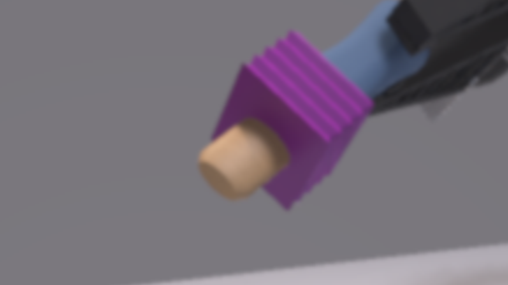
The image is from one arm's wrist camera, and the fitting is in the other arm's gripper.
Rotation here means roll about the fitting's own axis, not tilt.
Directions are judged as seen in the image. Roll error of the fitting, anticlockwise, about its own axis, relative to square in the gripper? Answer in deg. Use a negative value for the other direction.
9
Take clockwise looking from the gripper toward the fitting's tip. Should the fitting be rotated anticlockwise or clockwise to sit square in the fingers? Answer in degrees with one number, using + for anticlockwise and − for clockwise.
9
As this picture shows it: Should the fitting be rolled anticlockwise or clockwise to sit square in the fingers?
Clockwise
